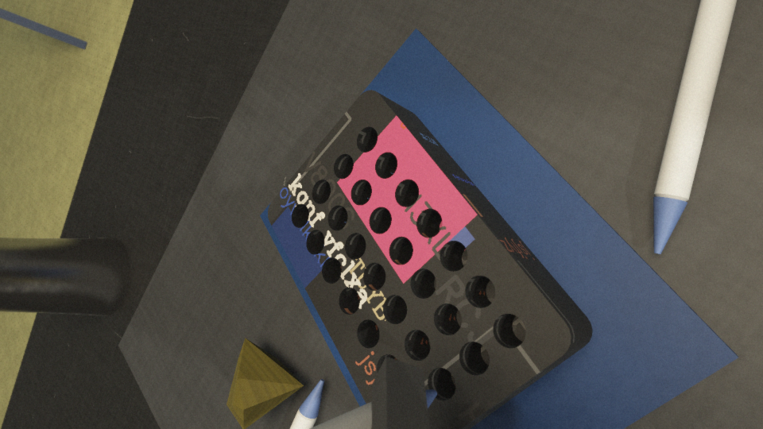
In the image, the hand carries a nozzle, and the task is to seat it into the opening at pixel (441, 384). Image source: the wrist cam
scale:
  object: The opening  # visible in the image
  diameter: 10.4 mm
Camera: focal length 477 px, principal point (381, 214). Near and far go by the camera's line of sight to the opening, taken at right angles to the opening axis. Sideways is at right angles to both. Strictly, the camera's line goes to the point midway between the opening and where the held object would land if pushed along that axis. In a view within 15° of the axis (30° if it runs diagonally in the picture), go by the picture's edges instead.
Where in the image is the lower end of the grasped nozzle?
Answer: (434, 393)
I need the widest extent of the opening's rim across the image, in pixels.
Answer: 34 px
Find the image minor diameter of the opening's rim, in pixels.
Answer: 27 px
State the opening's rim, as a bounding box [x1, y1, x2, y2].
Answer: [427, 367, 455, 400]
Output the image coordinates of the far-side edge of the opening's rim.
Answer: (428, 388)
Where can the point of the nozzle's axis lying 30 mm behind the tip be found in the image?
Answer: (381, 420)
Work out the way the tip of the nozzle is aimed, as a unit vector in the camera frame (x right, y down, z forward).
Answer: [0.52, 0.10, 0.85]
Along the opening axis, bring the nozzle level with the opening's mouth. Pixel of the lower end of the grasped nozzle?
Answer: (458, 384)
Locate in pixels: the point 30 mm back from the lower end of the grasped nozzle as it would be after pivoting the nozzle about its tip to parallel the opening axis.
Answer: (375, 414)
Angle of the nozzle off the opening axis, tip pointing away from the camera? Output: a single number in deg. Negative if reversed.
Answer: 3
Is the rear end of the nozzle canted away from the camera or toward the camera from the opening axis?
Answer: Toward
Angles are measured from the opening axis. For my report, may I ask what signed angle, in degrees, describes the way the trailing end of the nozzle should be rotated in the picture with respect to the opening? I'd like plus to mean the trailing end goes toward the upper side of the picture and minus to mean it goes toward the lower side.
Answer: +3°
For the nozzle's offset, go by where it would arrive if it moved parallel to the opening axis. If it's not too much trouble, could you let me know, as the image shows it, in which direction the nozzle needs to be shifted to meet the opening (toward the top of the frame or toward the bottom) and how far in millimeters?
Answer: Toward the top of the frame, 1.8 mm
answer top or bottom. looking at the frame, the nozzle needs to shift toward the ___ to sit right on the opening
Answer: top
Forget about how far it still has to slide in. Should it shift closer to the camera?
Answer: No
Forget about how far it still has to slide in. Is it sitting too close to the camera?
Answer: Yes
